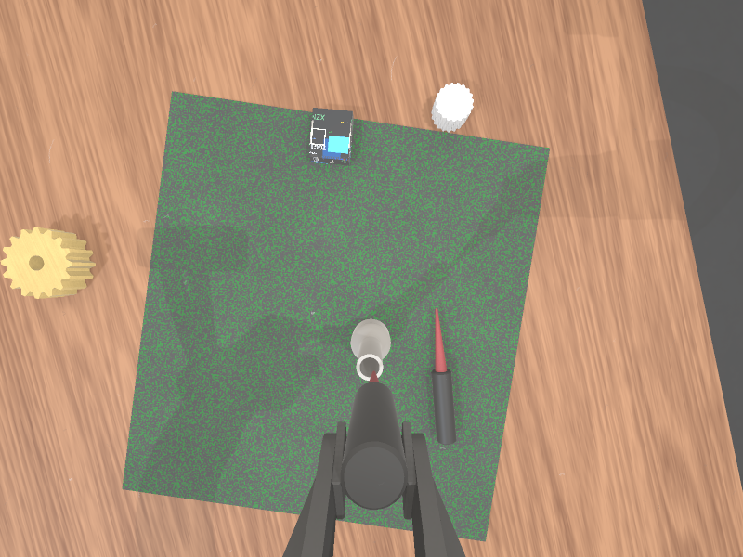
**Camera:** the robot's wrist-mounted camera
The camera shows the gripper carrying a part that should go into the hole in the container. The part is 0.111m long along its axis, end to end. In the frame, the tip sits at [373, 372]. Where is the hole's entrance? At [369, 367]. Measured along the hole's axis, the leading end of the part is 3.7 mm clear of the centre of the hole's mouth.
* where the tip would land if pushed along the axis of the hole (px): [373, 370]

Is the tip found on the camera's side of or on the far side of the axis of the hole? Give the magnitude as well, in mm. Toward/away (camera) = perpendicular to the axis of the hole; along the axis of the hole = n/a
2 mm to the far side

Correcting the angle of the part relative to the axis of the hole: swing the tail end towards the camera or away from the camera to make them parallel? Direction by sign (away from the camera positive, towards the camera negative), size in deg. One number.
+3.4

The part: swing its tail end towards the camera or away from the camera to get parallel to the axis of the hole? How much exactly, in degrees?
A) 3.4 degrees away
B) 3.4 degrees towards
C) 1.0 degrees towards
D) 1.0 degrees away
A
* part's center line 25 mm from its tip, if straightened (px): [373, 387]
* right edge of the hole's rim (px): [379, 367]
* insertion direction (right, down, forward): [0.00, -0.03, 1.00]
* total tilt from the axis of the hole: 3.4 degrees
